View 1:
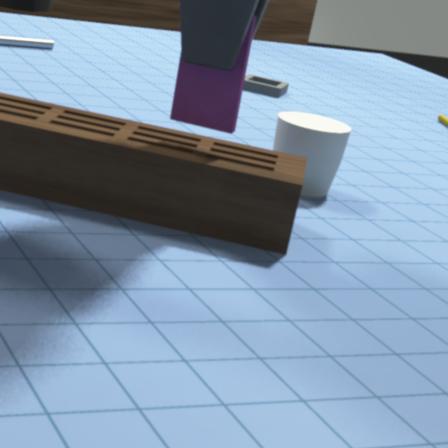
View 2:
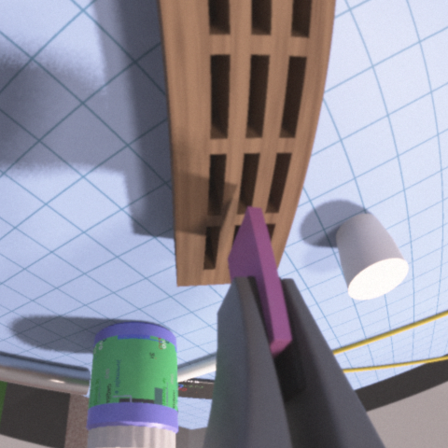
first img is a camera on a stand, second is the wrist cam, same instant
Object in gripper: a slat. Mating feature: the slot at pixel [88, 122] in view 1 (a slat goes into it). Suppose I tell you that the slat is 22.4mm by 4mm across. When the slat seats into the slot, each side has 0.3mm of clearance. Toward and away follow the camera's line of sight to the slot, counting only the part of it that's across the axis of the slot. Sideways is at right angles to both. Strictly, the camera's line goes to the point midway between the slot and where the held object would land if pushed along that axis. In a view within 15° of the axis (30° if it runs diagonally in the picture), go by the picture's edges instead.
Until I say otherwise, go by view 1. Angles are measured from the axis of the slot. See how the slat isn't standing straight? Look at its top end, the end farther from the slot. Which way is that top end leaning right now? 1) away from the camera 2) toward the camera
2
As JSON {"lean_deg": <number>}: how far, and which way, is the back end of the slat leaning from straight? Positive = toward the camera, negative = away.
{"lean_deg": 2}
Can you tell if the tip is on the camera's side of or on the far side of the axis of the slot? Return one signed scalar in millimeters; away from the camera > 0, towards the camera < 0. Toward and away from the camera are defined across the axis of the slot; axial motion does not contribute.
-7.3
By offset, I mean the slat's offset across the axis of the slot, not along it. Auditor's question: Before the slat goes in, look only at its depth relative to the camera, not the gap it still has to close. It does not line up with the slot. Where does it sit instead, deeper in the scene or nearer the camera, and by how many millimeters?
Nearer the camera, 7.3 mm
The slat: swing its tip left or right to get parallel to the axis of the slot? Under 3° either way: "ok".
ok
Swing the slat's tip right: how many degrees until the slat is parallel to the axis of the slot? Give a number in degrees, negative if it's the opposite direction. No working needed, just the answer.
-1
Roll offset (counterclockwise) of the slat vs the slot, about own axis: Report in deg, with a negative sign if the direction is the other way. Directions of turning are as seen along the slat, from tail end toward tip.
-10
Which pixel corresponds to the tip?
[202, 125]
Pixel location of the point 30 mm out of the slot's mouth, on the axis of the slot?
[101, 38]
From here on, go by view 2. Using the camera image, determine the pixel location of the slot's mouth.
[257, 98]
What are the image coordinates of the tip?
[243, 234]
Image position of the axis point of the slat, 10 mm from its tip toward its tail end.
[248, 261]
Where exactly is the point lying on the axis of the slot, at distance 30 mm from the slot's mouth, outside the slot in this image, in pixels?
[299, 177]
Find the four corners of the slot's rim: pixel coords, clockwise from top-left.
[250, 54], [270, 54], [262, 138], [245, 138]
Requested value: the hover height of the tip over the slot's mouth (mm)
7.8 mm
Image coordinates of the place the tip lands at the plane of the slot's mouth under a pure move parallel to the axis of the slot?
[238, 215]
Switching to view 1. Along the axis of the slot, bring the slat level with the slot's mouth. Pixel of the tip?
[197, 147]
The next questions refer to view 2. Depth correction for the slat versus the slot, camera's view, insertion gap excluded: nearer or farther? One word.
nearer
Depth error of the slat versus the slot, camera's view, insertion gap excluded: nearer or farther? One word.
farther
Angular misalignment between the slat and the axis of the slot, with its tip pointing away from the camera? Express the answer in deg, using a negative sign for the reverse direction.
2
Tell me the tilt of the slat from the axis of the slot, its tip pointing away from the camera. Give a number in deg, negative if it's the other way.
2
